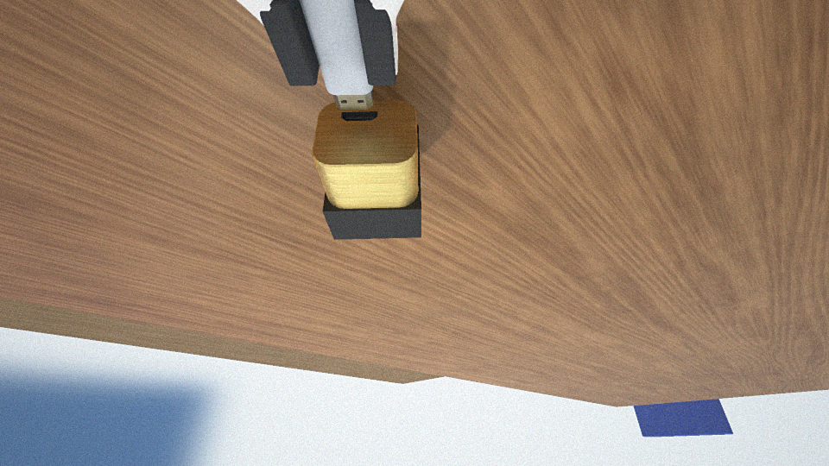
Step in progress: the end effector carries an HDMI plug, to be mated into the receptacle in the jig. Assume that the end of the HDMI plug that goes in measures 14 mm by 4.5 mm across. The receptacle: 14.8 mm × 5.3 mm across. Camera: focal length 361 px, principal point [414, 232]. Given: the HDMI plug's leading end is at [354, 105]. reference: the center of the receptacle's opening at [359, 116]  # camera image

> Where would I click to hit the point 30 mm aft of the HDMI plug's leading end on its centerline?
[337, 32]

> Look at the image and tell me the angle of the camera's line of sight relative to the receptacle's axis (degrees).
50 degrees

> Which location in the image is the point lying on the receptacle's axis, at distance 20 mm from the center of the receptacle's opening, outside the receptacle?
[351, 71]

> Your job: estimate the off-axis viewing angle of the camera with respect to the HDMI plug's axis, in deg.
45 degrees

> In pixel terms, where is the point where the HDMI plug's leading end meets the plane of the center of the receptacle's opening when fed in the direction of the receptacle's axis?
[358, 122]

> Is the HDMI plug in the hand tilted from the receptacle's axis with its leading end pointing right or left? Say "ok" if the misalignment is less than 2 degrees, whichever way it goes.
ok

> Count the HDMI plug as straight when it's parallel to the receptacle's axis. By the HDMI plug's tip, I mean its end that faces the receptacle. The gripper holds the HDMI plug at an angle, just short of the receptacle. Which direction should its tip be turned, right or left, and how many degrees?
Left, 2 degrees

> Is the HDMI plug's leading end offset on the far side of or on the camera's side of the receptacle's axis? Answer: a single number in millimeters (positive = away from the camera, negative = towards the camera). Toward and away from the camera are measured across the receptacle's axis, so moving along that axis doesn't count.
-3.5

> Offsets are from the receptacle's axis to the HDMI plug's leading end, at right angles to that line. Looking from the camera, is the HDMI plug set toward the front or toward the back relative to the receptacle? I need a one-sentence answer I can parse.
It is set toward the front.

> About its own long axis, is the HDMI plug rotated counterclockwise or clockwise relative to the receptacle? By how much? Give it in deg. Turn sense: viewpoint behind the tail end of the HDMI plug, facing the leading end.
Clockwise, 1 degree

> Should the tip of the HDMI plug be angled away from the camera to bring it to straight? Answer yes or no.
no

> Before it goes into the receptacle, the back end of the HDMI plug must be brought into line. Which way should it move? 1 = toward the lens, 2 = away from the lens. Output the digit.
2
